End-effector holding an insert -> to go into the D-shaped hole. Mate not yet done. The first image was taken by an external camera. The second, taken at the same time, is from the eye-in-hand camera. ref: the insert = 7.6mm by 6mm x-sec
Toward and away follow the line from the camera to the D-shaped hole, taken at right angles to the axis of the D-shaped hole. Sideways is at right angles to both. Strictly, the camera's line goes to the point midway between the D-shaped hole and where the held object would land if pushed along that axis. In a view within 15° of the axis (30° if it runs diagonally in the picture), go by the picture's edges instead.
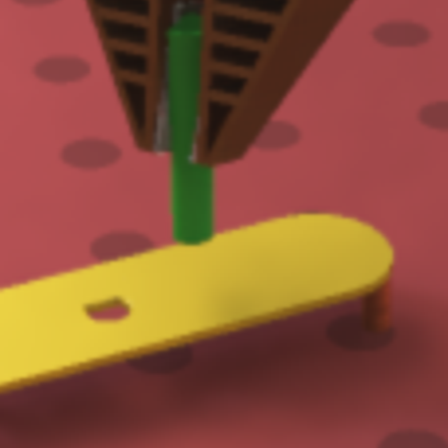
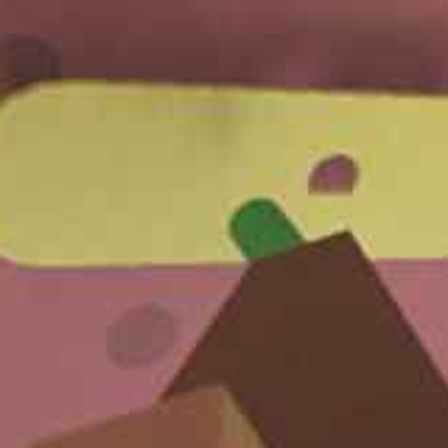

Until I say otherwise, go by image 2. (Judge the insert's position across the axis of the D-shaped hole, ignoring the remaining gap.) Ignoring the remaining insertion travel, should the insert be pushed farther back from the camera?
Yes.
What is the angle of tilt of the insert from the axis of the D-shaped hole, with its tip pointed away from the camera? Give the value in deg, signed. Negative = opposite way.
0
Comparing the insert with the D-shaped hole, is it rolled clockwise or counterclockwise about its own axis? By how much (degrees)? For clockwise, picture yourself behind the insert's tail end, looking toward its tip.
counterclockwise, 38°
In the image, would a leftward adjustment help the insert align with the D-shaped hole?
No
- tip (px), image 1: [192, 235]
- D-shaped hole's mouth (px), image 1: [108, 308]
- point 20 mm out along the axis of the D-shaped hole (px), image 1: [104, 208]
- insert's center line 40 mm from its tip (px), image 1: [188, 30]
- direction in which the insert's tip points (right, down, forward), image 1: [0.06, 0.90, 0.44]
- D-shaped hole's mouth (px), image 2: [334, 179]
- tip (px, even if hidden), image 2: [254, 221]
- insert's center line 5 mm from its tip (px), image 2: [269, 241]
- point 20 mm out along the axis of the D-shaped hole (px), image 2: [402, 255]
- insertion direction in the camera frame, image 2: [-0.34, -0.43, 0.84]
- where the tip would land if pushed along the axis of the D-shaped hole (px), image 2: [227, 184]
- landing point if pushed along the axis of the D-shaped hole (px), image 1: [192, 282]
